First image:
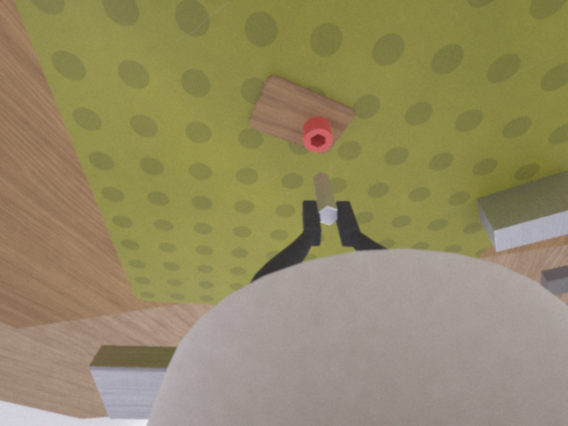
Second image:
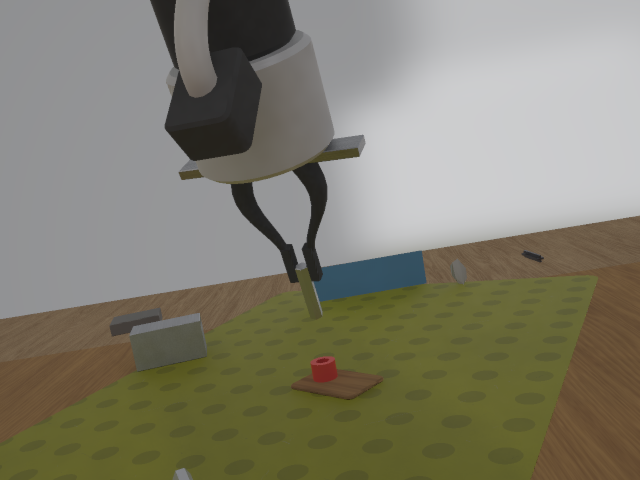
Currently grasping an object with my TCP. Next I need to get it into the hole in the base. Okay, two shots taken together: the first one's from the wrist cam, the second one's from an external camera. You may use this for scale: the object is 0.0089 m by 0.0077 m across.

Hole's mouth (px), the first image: (318, 140)
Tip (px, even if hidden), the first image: (320, 179)
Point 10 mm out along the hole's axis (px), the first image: (319, 152)
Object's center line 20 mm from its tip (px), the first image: (324, 195)
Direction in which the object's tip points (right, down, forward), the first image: [0.02, -0.47, 0.88]
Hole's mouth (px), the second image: (322, 360)
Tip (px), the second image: (316, 316)
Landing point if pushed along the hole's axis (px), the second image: (324, 359)
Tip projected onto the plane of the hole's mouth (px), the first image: (316, 143)
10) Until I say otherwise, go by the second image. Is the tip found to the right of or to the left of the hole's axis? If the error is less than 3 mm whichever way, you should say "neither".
neither
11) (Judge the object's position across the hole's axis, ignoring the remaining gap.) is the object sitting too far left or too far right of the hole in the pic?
too far right
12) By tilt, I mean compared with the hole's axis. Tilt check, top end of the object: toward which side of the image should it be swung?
Right
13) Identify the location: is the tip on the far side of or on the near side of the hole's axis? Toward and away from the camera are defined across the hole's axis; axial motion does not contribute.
Far side
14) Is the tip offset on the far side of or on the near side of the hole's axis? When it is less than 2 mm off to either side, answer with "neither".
neither
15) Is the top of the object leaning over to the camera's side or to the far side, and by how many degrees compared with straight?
To the camera's side, 20.6 degrees.
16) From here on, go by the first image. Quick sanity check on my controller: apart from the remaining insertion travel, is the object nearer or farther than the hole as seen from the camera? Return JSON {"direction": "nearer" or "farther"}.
{"direction": "farther"}
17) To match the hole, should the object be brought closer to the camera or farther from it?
Closer
